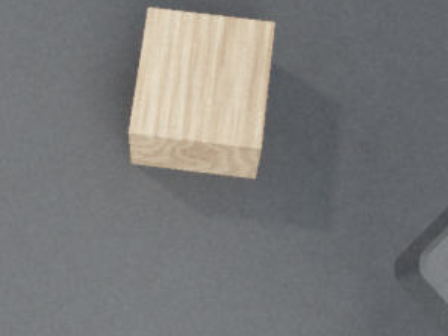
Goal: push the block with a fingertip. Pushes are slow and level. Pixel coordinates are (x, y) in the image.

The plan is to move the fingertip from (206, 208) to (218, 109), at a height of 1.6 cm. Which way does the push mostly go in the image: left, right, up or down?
up

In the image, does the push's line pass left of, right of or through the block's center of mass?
Right of it

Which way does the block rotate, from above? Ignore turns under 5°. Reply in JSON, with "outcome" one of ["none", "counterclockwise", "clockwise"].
{"outcome": "counterclockwise"}
